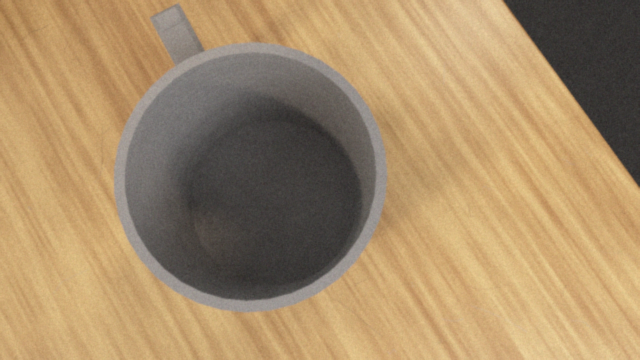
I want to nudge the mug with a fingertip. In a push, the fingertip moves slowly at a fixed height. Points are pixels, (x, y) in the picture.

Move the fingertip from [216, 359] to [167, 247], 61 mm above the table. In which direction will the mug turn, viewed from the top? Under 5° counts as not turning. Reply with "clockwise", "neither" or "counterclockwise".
clockwise
